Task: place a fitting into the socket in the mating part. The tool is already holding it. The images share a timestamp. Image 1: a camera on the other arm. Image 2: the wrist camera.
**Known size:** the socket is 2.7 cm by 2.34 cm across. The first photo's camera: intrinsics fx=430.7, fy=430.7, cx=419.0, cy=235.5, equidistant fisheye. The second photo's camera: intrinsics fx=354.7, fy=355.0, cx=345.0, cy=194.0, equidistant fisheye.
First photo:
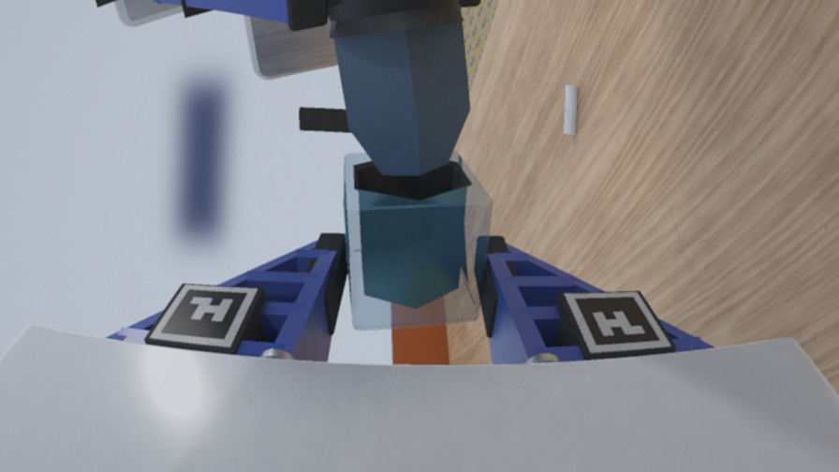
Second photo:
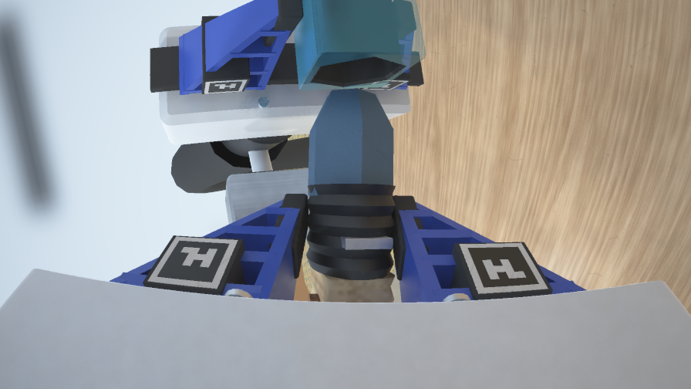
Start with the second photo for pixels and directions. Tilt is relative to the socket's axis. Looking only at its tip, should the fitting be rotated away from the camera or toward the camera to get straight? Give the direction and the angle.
Toward the camera, 4°

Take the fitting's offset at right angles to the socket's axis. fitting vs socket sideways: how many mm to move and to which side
2.7 mm, right

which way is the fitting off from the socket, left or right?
left

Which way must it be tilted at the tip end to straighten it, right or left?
left

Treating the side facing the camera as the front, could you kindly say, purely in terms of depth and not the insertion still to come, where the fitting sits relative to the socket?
Behind it

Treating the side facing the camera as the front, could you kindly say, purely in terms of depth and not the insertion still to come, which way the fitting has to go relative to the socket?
Toward the front

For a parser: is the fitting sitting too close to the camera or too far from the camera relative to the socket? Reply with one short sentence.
It is too far from the camera.
